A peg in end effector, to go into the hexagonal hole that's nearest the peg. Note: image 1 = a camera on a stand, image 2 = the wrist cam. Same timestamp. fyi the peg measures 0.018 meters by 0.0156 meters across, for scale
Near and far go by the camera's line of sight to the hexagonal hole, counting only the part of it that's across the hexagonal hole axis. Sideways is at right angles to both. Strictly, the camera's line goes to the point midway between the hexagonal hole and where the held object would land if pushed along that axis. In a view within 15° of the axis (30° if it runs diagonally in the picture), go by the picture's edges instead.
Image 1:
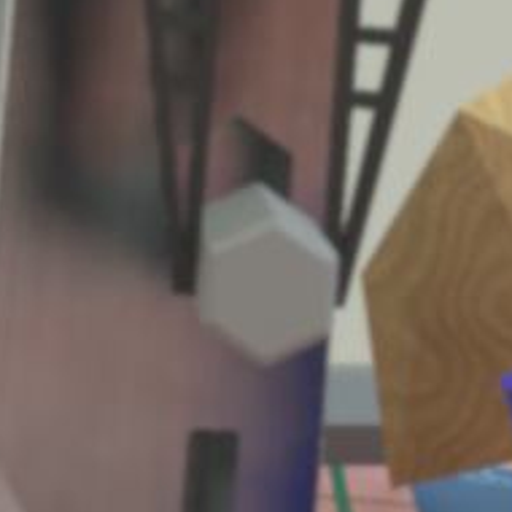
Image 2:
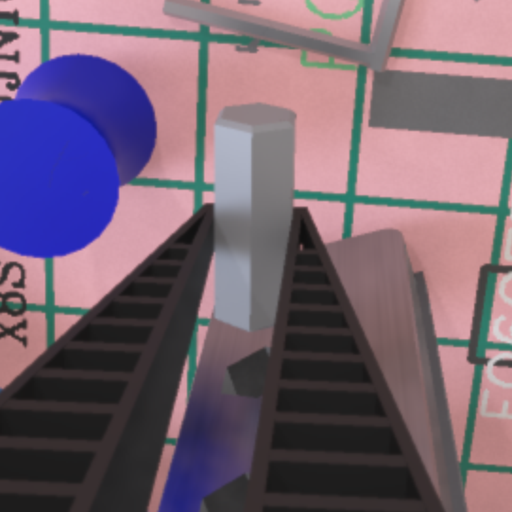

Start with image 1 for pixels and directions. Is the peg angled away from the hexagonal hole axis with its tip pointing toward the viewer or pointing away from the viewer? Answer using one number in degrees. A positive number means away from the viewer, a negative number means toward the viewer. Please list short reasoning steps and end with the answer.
Tip at [250, 250]
30 mm back along its center line: [263, 277]
If it were straight, that would be at [338, 284]
The difference has a component of 67.8 px toward the viewer
At about 7.5 px/mm, that's 67.8 / 7.5 = 9.0 mm
Its rear end leans asin(9.0 / 30) = 17° that way, so its tip points away from the viewer
So: +17

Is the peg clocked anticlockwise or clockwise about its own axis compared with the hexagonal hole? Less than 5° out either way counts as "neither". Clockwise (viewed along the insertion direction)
neither
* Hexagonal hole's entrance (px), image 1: [233, 187]
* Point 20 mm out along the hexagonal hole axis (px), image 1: [288, 206]
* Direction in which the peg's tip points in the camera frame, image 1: [-0.02, 0.09, 1.00]
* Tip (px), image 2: [253, 313]
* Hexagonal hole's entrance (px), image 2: [261, 371]
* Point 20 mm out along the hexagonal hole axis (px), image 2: [232, 288]
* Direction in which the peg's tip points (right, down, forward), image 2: [-0.03, 0.95, 0.31]
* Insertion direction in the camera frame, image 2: [0.28, 0.92, 0.29]
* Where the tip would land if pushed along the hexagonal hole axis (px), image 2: [267, 352]
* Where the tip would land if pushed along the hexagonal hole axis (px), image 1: [224, 240]

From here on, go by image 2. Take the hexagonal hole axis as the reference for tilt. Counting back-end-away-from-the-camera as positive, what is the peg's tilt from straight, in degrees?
-5 degrees

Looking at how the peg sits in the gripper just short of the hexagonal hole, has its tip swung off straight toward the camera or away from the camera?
Its tip has swung 5° away from the camera.
